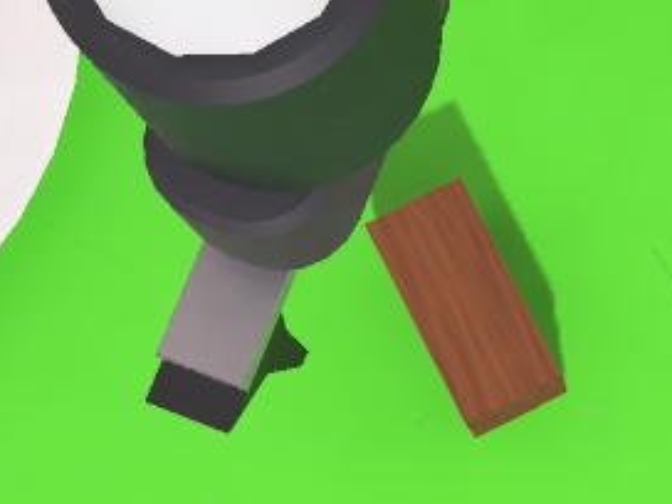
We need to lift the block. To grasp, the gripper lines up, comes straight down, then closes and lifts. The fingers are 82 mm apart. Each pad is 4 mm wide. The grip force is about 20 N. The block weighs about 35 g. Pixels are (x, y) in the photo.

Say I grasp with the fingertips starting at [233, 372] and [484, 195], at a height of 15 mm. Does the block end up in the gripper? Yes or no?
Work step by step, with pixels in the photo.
Way in: clear.
The fingers overlap it by 20 mm from their tips.
Width at the pads: 28 mm
Once gripped, the pads press on it about 5° from head-on.
Weight: about 35 g
Center of mass: [468, 310], 24 mm horizontally from the middle of where it's gripped
The pads can hold that.
Answer: Yes
